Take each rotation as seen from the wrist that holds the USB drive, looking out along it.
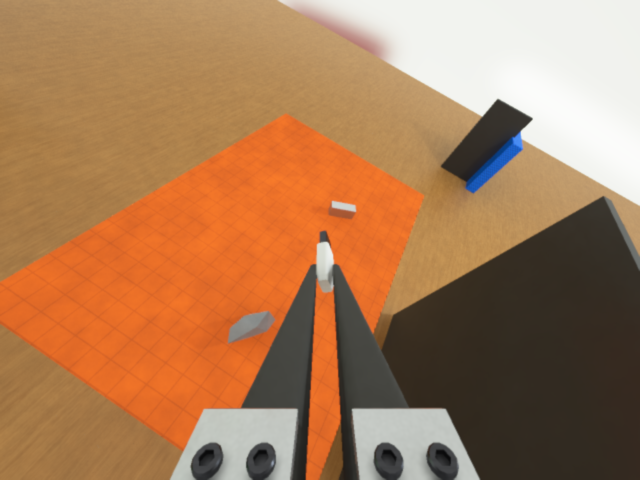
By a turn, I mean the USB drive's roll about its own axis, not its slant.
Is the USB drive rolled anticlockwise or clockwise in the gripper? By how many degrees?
Anticlockwise, 16 degrees
